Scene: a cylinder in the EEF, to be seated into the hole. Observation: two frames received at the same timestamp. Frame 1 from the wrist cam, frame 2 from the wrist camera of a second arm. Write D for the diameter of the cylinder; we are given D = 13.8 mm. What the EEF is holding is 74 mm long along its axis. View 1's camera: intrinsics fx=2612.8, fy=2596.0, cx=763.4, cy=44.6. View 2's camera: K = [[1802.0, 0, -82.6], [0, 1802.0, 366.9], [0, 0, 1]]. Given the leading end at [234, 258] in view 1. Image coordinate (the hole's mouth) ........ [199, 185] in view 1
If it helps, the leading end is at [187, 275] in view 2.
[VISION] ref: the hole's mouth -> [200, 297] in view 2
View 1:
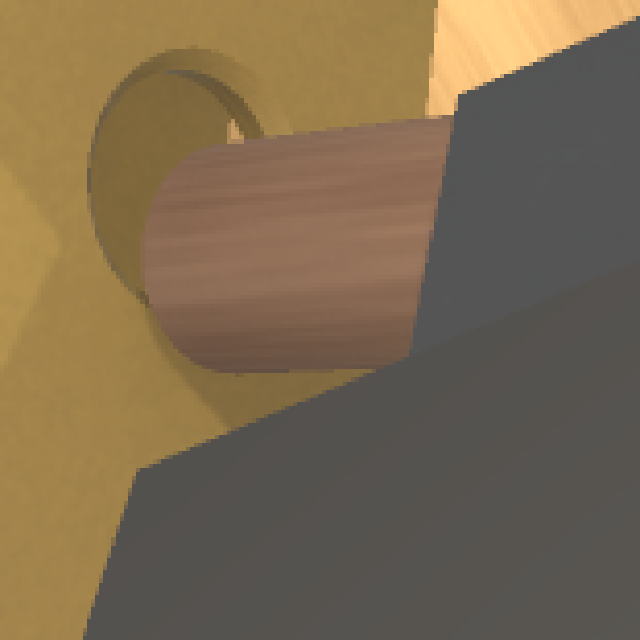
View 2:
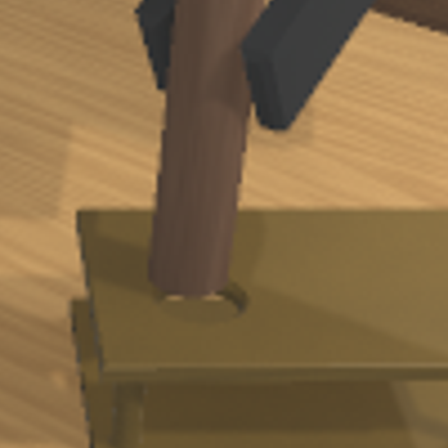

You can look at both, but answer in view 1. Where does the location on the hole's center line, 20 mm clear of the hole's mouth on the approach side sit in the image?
[442, 162]
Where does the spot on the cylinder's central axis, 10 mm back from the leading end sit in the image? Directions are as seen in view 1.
[351, 248]
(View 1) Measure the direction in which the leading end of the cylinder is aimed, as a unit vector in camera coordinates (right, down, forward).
[-0.79, 0.11, 0.61]
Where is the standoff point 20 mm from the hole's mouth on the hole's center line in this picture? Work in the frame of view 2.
[211, 195]
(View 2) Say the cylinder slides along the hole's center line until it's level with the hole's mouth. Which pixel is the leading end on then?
[186, 284]
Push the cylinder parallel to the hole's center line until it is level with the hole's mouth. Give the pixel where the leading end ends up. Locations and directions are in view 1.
[214, 259]
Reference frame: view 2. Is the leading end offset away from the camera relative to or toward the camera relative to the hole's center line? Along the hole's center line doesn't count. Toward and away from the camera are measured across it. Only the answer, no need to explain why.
away
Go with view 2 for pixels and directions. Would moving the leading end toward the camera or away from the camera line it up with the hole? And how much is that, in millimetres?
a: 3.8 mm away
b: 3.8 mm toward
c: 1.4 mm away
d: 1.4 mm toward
b
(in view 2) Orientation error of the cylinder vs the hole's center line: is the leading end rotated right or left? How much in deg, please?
1° left
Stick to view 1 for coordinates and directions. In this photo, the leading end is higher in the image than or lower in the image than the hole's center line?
lower
